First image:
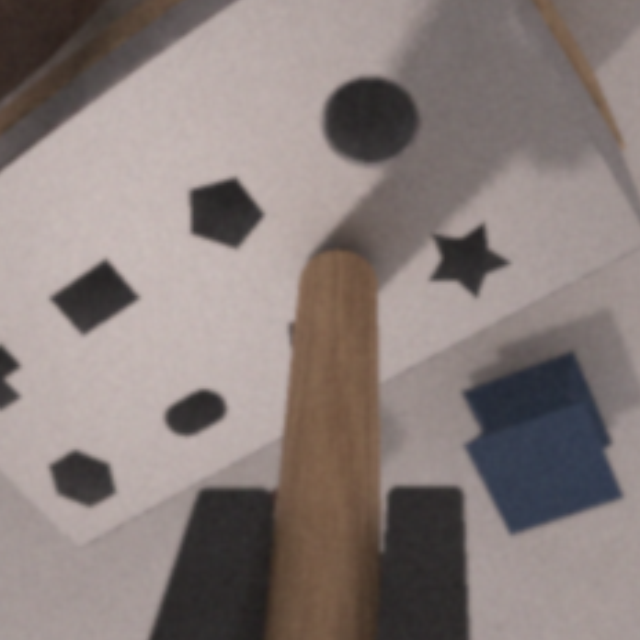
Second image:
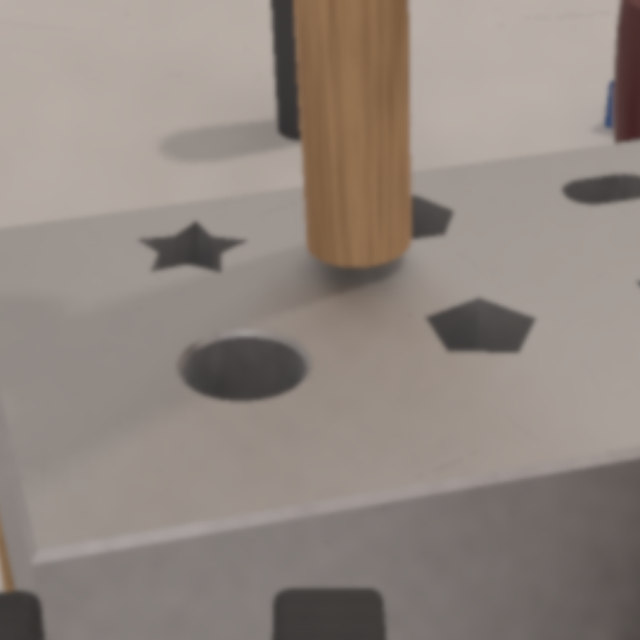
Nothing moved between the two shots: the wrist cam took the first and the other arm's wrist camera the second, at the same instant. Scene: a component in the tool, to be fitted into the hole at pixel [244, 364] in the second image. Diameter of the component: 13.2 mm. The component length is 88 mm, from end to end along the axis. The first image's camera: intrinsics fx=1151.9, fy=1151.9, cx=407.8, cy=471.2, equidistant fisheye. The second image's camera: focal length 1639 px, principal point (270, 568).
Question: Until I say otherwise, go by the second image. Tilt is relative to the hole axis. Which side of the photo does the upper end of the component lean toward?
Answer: The left.
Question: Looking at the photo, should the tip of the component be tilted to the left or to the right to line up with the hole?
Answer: To the left.
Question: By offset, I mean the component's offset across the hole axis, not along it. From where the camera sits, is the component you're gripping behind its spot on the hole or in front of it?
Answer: Behind
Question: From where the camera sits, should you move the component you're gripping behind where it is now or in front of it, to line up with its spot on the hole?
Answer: In front
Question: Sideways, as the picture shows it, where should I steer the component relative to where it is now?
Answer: Further left
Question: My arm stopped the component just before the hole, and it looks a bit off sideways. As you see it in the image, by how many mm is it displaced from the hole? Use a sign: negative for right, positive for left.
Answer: -13.8 mm
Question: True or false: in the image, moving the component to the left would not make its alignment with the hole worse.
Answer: True
